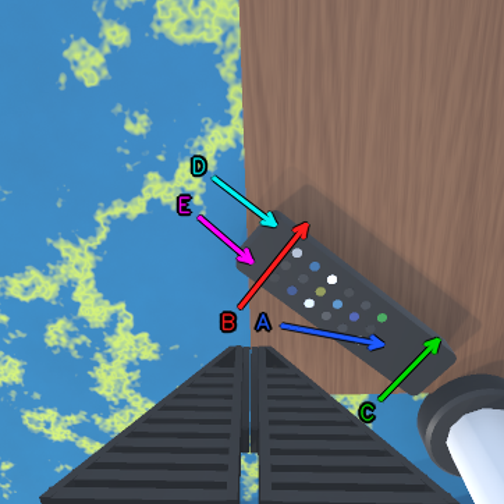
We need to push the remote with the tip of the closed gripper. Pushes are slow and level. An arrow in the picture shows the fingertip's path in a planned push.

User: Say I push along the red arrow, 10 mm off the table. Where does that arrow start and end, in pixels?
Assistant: From [240, 307] to [306, 224]

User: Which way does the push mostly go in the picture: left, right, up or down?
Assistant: up

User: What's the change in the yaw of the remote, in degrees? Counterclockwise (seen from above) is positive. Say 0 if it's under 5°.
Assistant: -32
